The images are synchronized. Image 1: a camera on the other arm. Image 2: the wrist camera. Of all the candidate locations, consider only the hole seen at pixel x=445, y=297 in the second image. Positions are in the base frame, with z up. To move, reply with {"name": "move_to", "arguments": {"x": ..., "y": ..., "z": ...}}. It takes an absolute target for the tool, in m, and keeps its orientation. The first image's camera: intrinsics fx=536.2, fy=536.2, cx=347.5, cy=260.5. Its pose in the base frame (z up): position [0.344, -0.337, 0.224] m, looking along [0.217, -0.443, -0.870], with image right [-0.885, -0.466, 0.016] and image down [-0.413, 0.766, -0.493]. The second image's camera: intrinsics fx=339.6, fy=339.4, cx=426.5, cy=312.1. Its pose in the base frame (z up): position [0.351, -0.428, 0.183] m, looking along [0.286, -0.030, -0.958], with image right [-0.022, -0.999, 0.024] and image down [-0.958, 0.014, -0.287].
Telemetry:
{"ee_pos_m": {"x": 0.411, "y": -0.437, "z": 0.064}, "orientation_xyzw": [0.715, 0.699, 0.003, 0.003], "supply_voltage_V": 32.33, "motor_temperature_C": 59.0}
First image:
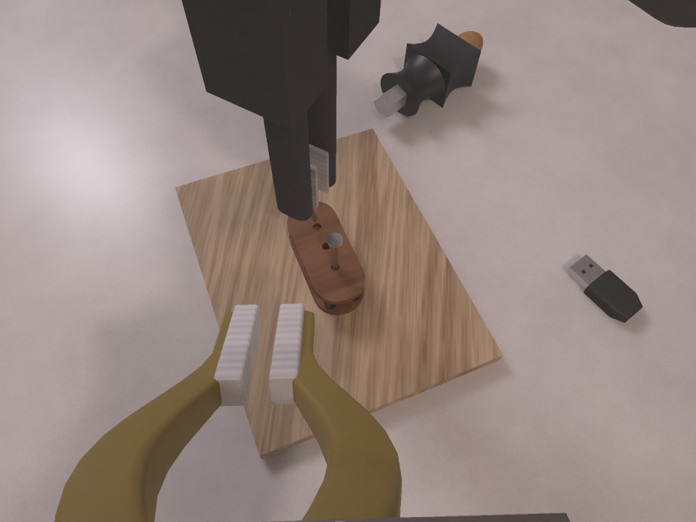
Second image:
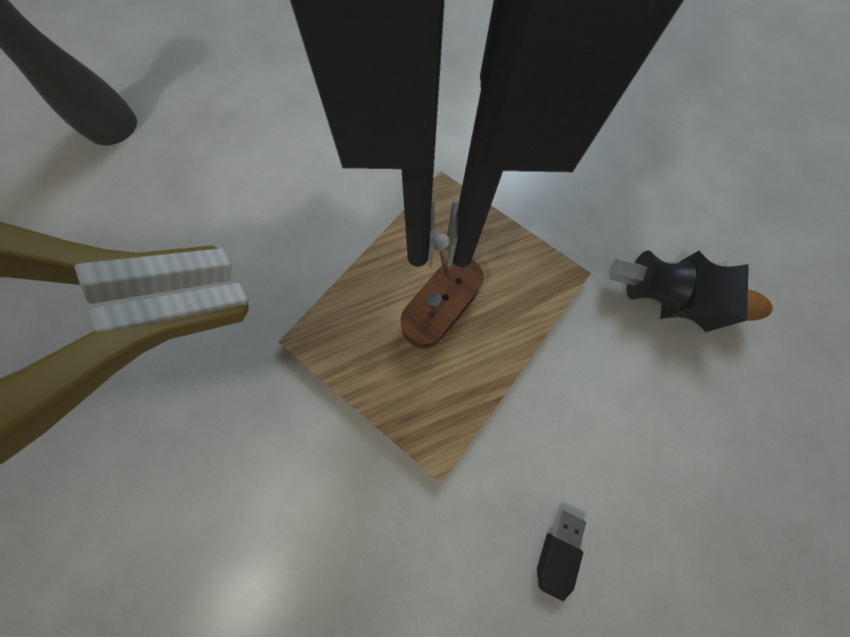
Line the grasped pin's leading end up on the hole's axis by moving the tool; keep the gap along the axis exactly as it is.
{"name": "move_to", "arguments": {"x": 0.407, "y": -0.438, "z": 0.064}}
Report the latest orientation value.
[0.715, 0.699, 0.003, 0.003]
